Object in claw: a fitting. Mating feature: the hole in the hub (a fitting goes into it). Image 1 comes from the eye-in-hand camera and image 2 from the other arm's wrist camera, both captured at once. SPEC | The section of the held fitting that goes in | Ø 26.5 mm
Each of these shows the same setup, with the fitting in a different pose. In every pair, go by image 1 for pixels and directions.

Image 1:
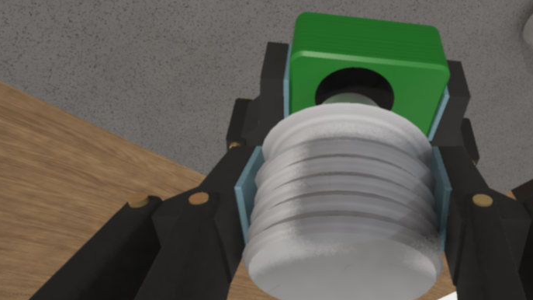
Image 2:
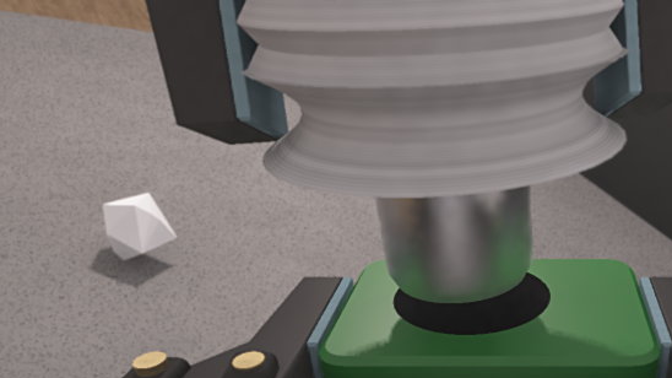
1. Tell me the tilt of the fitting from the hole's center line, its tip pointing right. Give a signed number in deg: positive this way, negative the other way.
2
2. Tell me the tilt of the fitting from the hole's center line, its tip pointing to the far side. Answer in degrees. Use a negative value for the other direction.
-1
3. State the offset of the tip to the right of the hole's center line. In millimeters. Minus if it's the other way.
-1.9
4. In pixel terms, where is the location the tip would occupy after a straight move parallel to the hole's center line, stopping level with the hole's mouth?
(349, 106)

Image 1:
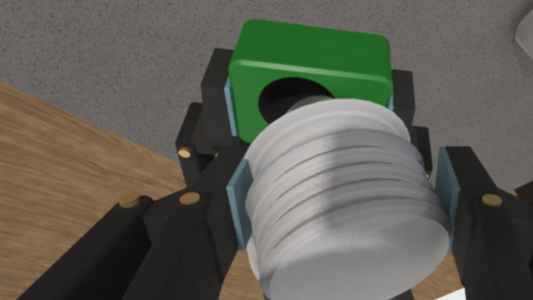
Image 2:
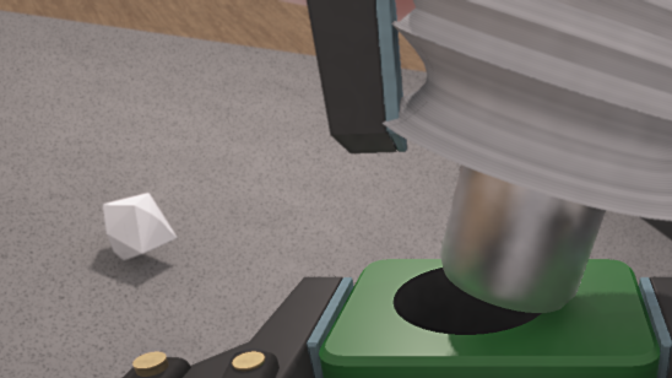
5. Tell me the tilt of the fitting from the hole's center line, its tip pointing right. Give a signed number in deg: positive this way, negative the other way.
-16
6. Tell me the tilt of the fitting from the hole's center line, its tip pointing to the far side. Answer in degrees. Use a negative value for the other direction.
6
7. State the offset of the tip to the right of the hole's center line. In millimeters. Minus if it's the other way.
6.7
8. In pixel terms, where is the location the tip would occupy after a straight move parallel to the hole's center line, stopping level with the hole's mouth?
(315, 114)

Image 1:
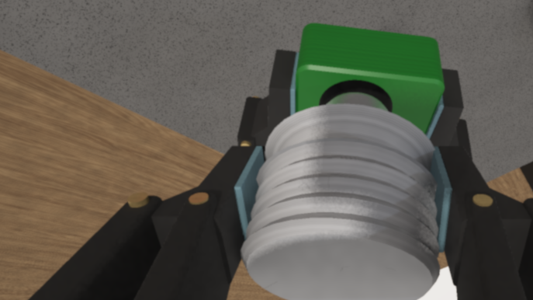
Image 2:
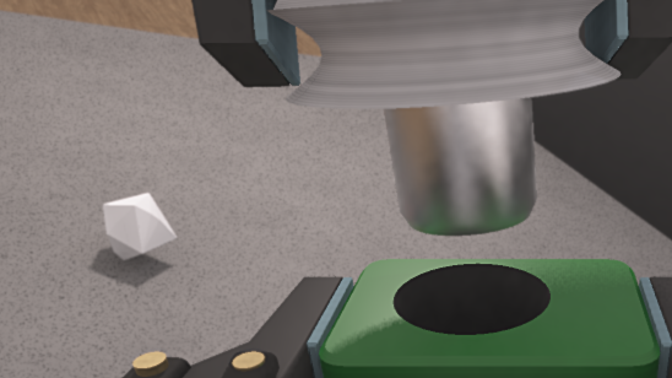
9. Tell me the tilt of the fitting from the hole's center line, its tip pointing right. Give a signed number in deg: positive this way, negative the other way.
3
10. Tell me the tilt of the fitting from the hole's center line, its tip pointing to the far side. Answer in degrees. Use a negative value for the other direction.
3
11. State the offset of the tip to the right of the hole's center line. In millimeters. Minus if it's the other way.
0.3
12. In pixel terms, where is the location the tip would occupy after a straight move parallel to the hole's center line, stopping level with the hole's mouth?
(357, 92)

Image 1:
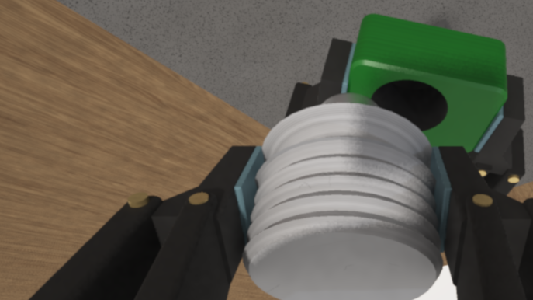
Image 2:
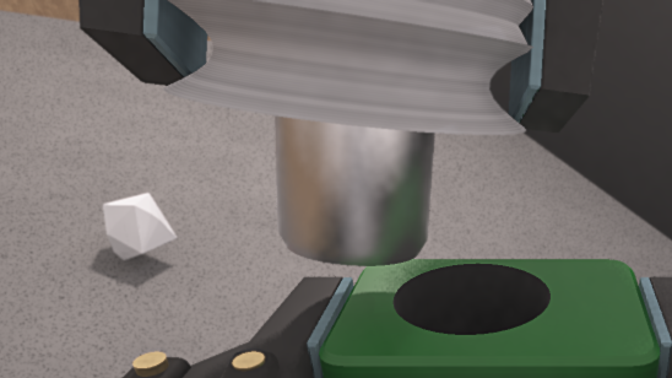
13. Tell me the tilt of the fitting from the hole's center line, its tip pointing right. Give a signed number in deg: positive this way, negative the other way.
-8
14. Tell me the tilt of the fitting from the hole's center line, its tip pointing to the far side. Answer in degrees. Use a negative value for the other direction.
8
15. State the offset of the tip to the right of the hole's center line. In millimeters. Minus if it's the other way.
-21.3
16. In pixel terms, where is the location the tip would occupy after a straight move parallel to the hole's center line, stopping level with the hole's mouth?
(354, 97)

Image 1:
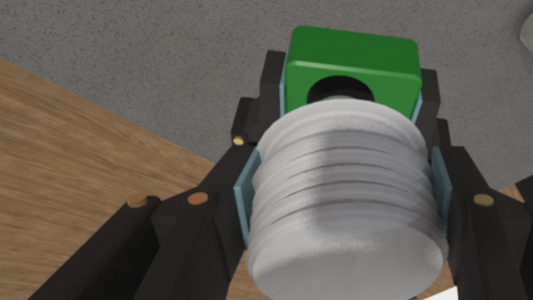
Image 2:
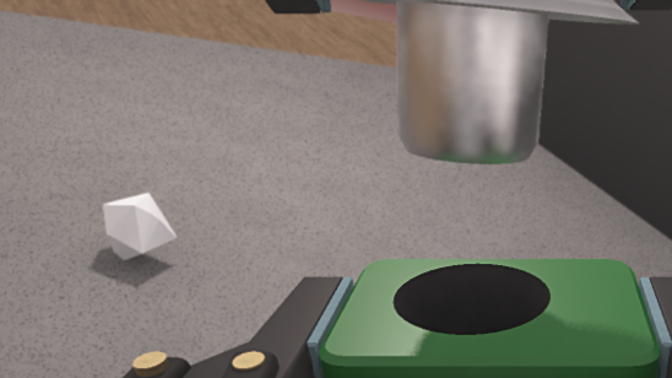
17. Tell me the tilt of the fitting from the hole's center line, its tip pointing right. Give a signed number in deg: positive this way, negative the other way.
-5
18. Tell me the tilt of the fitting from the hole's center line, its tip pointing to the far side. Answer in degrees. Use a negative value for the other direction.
5
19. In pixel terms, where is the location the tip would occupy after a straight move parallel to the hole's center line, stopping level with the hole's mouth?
(341, 79)
